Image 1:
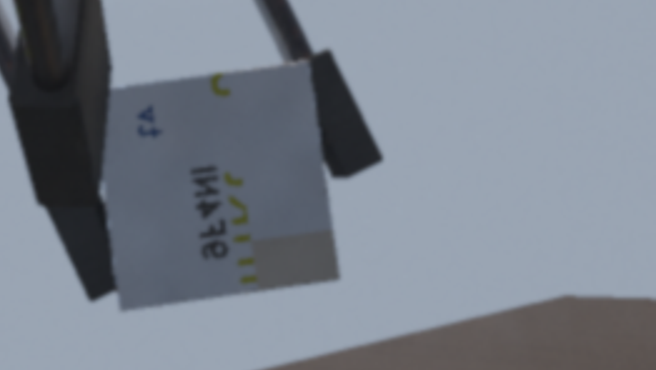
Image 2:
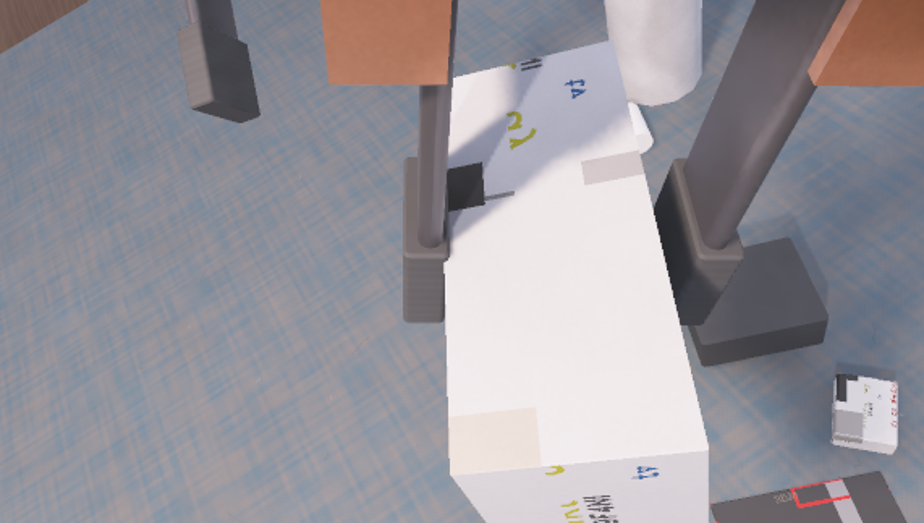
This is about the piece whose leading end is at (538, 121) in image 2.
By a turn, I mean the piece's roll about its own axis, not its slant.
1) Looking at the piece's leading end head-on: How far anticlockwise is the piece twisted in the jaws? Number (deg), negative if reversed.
-18

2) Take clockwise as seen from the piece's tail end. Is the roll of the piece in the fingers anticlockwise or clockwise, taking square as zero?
Anticlockwise

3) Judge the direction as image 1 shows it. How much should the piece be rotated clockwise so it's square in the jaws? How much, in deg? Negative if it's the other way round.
-18

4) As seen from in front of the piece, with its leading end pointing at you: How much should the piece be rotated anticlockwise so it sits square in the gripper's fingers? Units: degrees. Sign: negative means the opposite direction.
+18
